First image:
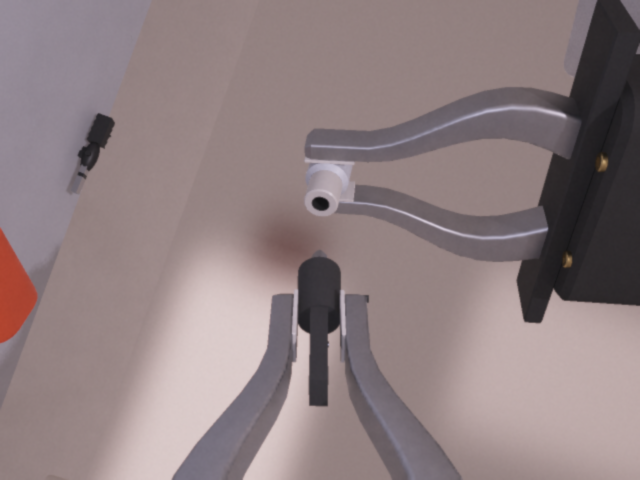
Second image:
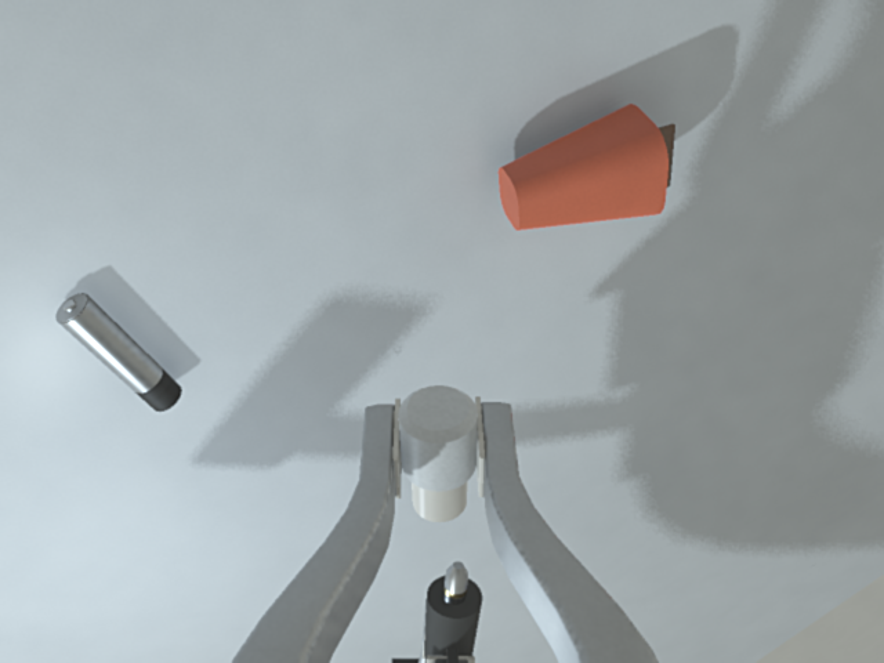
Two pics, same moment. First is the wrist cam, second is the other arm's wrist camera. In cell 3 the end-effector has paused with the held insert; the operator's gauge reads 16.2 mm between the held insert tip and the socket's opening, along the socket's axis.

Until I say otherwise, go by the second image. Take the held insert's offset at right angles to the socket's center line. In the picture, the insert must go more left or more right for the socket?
More left
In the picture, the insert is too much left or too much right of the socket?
Too much right
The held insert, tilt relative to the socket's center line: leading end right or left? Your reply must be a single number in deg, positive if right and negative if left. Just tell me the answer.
+5
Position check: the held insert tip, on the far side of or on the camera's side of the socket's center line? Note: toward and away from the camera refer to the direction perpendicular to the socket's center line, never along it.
camera's side
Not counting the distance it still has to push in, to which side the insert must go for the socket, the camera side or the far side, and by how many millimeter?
To the far side, 2.4 mm.
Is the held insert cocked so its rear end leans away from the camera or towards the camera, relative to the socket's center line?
towards
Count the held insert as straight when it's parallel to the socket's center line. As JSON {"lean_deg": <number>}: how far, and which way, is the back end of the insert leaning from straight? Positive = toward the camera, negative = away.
{"lean_deg": 10}
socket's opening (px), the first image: [320, 203]
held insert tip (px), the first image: [319, 252]
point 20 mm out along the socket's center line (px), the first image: [307, 252]
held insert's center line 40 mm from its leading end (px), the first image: [318, 370]
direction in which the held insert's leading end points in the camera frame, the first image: [0.00, -0.61, 0.80]
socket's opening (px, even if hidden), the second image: [439, 501]
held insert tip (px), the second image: [458, 565]
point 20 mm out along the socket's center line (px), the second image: [441, 565]
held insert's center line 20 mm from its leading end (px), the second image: [450, 635]
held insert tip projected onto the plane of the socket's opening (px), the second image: [458, 512]
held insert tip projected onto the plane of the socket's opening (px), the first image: [329, 213]
